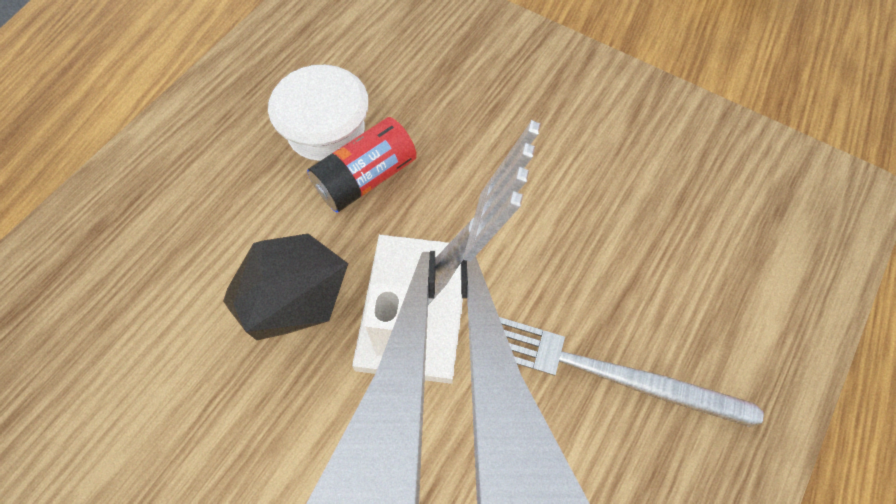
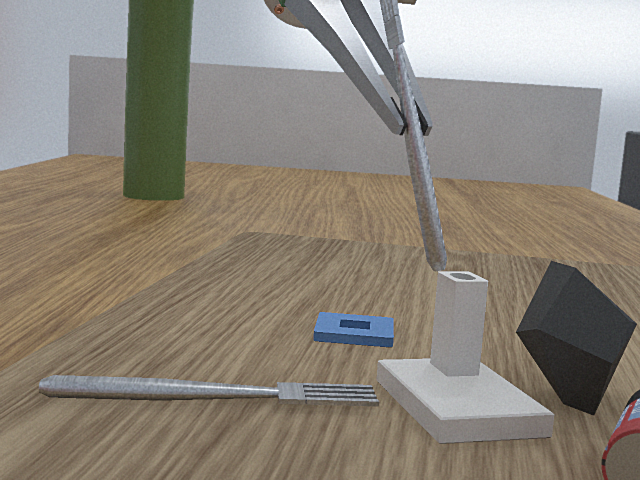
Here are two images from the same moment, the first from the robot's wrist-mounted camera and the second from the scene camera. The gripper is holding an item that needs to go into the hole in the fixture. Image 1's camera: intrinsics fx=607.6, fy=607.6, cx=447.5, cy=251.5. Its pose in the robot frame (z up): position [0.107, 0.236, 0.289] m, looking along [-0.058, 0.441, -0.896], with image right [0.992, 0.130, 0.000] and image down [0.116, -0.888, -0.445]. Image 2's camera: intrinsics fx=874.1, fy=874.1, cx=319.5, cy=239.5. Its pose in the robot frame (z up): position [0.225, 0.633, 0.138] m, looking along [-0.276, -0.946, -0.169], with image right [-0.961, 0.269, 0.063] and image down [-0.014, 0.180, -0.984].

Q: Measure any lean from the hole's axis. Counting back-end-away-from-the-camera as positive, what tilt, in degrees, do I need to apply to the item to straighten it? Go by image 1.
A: 12 degrees
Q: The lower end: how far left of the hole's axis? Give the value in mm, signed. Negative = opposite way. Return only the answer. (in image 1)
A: -11.6
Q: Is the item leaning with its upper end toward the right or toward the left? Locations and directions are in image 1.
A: Its upper end is leaning toward the right.
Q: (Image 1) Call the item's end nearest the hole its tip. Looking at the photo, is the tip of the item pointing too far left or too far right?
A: It's pointing too far left.
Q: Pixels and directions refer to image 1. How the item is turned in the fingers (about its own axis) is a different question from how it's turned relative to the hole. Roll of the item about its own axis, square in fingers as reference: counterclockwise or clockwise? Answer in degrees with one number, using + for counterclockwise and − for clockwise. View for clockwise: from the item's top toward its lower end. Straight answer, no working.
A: -15
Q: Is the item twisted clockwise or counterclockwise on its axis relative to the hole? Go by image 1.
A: Clockwise
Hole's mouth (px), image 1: (386,306)
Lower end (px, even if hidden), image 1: (416,302)
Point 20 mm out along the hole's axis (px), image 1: (381,286)
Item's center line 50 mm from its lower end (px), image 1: (443,267)
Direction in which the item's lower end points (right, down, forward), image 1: [-0.21, 0.29, 0.93]
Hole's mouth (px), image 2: (462,276)
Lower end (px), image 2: (438,269)
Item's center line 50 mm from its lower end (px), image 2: (415,145)
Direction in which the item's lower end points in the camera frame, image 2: [0.20, 0.97, 0.11]
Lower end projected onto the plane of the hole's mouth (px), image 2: (438,277)
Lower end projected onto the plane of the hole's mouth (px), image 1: (416,305)
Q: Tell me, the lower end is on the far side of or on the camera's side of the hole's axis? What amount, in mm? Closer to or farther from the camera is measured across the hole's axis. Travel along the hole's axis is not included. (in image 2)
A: Camera's side, 6.8 mm
